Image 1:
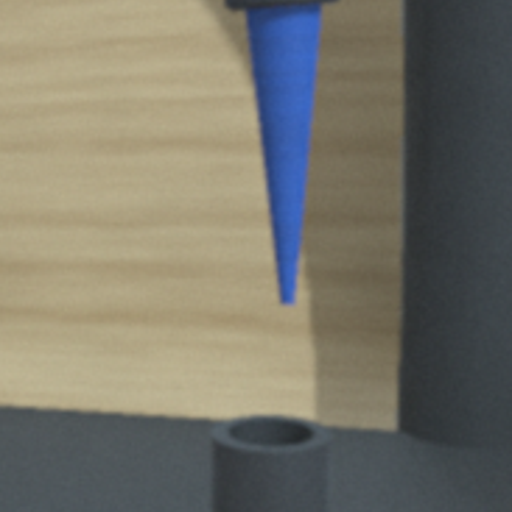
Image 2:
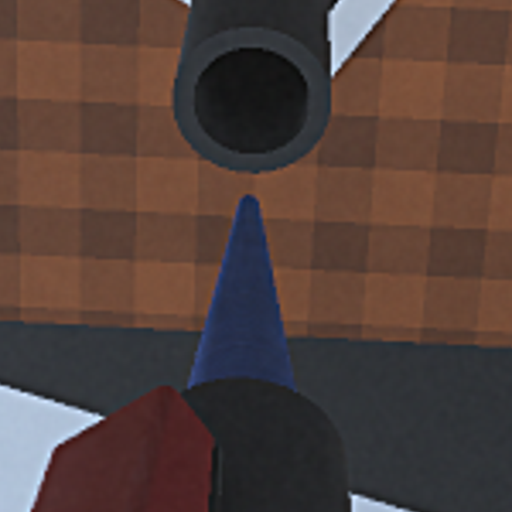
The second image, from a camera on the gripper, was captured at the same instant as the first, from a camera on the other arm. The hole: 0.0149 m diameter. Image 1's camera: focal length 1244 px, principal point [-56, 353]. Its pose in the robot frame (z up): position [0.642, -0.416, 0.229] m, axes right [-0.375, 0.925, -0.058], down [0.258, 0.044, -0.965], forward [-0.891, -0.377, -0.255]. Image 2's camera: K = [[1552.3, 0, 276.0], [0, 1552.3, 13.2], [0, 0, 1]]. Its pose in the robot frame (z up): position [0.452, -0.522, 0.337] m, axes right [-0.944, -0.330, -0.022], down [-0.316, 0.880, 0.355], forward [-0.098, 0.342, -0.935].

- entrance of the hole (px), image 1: [270, 432]
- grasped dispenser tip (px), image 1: [287, 303]
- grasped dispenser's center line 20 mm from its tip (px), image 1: [285, 185]
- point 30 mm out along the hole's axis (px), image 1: [272, 262]
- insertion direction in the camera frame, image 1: [0.06, 0.97, 0.25]
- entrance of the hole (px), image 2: [251, 101]
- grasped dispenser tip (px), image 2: [248, 204]
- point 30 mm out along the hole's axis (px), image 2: [241, 214]
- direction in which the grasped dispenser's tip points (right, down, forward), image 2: [0.00, -0.33, 0.94]
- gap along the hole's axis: 2.3 cm
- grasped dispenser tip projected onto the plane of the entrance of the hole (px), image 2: [255, 120]
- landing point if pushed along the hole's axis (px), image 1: [285, 430]

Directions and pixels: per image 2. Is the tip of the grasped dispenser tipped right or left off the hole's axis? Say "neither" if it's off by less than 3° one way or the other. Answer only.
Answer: neither

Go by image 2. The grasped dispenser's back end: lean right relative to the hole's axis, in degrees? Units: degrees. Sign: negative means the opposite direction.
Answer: 1

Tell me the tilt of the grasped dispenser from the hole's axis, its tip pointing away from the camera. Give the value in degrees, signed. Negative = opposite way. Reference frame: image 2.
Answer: 1

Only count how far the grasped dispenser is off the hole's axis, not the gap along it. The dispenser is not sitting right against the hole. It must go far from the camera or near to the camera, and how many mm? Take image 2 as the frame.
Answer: Near to the camera, by 3 mm.

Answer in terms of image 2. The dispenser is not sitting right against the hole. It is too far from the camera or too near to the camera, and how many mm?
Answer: Too far from the camera, by 3 mm.
